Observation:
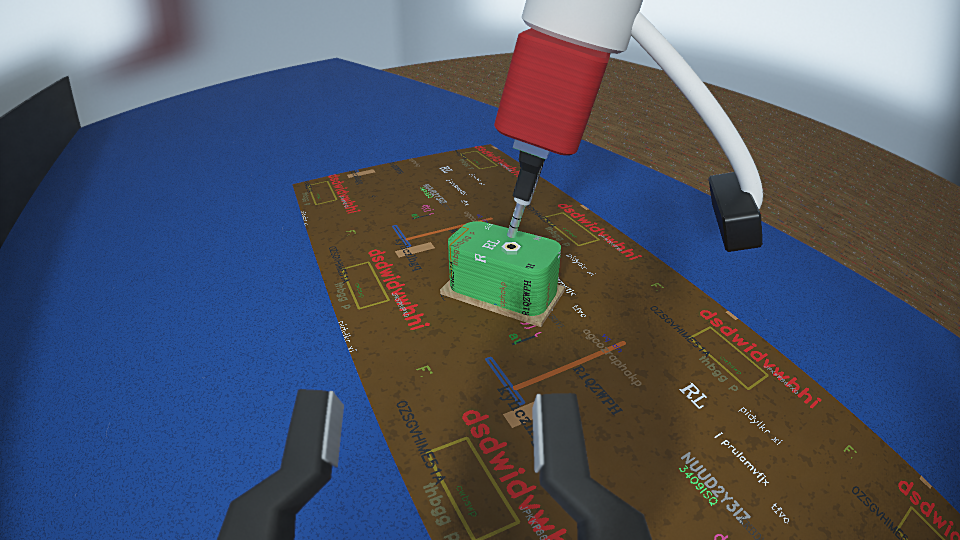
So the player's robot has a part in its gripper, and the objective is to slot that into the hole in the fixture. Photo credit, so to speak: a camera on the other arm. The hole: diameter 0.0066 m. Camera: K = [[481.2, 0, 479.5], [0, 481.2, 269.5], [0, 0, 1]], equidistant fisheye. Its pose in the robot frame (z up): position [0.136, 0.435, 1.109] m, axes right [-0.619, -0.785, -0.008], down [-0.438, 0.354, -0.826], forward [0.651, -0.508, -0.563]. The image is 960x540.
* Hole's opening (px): (511, 246)
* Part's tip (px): (510, 236)
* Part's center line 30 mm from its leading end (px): (522, 200)
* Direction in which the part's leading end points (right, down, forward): [-0.22, 0.77, 0.60]
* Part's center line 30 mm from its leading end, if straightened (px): (511, 198)
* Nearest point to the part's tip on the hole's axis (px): (511, 236)
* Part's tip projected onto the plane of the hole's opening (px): (510, 246)
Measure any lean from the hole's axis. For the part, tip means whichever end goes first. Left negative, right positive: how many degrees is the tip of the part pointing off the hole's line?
-14°
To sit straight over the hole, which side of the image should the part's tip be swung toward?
Right
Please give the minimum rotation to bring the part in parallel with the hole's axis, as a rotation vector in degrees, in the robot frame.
[-8, 11, 0]
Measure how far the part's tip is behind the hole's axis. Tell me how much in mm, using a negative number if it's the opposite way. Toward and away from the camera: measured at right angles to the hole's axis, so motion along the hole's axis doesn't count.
-1
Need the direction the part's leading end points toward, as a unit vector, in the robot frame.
[0.19, 0.14, -0.97]
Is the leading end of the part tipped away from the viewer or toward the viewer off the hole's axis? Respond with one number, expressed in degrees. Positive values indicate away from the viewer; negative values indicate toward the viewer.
3
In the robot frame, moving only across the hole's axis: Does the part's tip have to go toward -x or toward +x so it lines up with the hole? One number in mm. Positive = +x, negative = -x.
0
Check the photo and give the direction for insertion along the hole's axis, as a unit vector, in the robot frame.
[0.00, 0.00, -1.00]
